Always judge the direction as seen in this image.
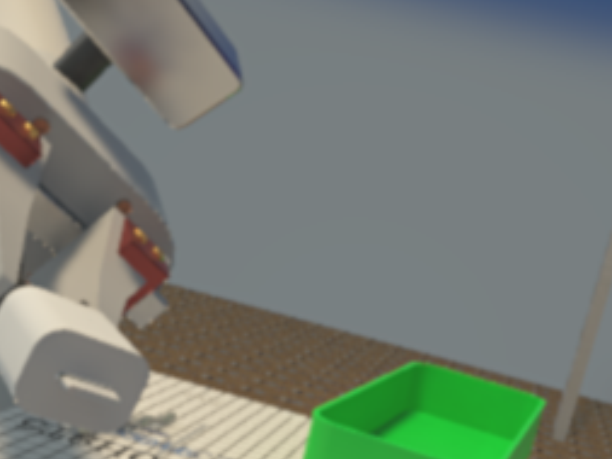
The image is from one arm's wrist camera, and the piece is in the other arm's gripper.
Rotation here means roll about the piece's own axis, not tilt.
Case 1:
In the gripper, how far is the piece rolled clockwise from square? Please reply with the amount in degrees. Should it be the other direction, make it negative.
-18

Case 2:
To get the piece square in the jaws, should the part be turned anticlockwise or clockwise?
Clockwise
